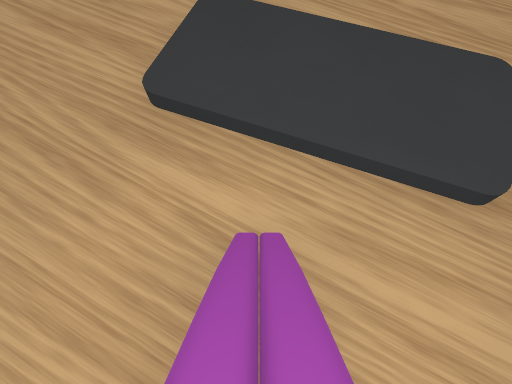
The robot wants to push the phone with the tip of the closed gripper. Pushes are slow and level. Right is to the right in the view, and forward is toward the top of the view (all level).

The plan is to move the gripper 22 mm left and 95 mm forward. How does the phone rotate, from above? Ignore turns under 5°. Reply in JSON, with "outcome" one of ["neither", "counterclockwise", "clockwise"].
{"outcome": "clockwise"}

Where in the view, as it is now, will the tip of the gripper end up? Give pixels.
(208, 41)

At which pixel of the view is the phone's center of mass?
(326, 82)
